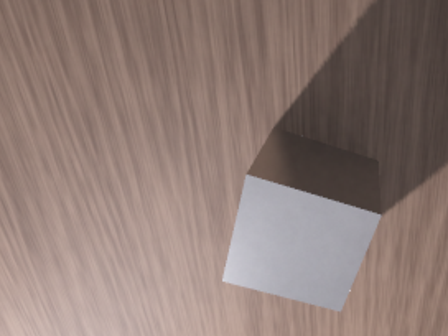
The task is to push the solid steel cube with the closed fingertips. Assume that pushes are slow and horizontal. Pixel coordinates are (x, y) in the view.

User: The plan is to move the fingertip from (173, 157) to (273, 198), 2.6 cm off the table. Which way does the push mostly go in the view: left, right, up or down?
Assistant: right

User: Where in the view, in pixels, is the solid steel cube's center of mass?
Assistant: (306, 216)

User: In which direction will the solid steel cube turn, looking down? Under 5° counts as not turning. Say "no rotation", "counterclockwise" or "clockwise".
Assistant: no rotation
